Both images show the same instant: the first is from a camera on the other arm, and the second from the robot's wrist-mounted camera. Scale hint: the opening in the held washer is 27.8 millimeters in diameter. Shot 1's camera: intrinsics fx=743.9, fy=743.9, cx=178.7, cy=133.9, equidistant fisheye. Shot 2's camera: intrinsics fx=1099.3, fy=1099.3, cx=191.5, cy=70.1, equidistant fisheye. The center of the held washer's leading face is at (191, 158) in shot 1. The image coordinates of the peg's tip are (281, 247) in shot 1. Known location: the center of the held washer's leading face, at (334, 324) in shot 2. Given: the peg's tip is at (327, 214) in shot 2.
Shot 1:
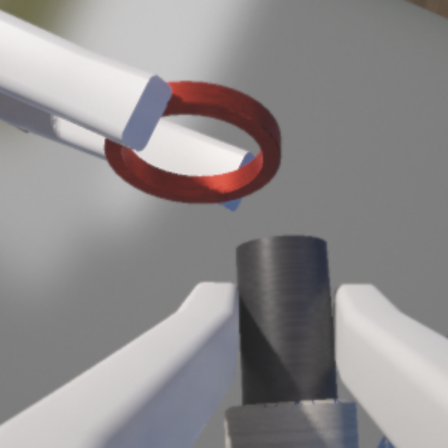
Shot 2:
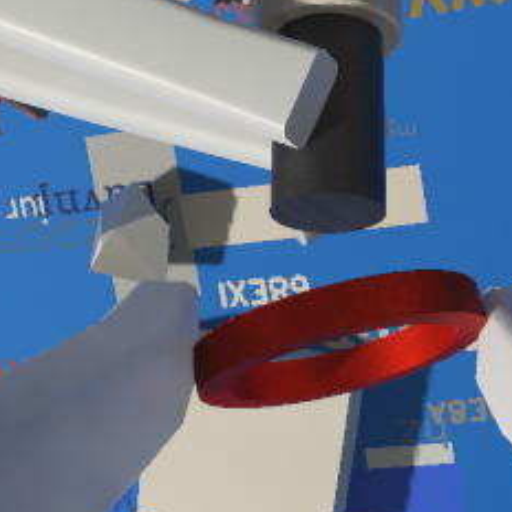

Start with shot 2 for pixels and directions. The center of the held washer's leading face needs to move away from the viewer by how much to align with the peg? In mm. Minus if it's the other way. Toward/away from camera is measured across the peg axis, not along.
17.2
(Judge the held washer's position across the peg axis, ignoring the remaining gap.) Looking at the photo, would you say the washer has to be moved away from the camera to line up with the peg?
Yes
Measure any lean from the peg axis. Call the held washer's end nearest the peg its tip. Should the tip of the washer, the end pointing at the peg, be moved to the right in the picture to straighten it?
Yes
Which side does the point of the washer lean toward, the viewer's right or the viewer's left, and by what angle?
The viewer's left, 15°
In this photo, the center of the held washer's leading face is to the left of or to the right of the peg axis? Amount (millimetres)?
1.1 mm right
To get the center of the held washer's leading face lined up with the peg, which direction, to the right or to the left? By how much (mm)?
1.1 mm left
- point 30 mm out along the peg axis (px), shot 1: (269, 94)
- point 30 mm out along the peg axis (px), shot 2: (323, 427)
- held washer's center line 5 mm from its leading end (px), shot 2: (344, 364)
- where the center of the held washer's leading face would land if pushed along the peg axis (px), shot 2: (336, 165)
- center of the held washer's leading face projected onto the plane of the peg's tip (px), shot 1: (195, 260)
